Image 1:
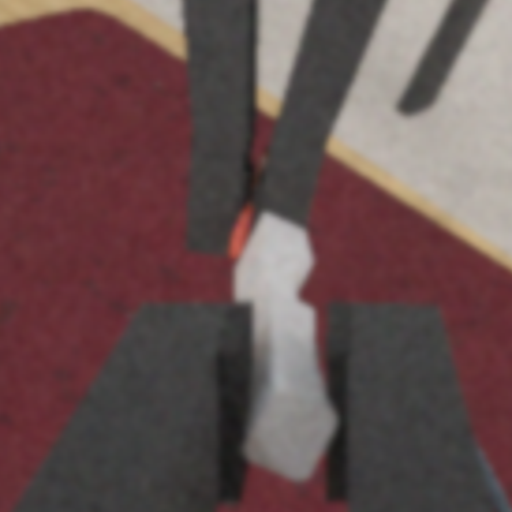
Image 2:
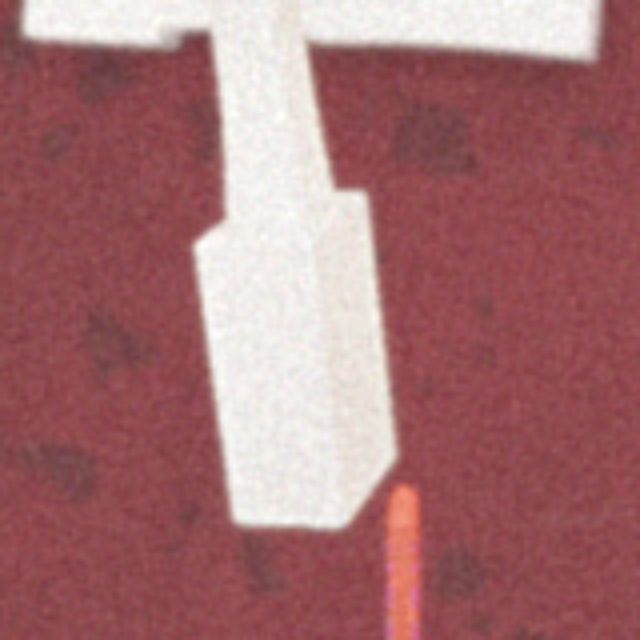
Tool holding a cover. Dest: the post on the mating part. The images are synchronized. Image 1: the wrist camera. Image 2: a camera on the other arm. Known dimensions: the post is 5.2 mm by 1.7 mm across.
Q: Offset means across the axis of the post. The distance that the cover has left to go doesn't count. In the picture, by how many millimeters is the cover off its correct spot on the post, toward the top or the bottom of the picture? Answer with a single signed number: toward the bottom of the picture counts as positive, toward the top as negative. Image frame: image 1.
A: +1.2 mm
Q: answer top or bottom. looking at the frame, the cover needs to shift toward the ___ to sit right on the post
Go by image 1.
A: top
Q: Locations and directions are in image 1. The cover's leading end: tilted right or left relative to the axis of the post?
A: left
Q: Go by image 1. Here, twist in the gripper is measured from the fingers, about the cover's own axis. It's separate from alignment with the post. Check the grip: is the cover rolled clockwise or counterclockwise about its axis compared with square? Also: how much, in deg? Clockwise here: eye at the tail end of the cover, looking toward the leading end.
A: 26° clockwise
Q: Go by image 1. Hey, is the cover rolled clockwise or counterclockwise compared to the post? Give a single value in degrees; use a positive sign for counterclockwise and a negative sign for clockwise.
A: -14
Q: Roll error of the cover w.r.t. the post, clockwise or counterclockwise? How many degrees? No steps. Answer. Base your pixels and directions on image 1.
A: 14° clockwise
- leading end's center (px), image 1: (270, 251)
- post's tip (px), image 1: (237, 243)
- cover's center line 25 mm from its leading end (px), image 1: (275, 297)
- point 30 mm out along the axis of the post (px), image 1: (216, 294)
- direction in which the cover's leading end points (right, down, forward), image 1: [-0.13, -0.16, 0.98]
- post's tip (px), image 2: (402, 501)
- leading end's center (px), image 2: (317, 491)
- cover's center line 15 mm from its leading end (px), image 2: (288, 265)
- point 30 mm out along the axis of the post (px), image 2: (397, 30)
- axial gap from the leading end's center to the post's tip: 0.6 mm
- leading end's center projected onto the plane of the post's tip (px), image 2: (317, 500)
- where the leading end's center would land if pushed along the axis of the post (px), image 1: (270, 250)
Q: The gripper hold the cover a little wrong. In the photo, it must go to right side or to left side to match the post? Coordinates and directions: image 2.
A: Right side
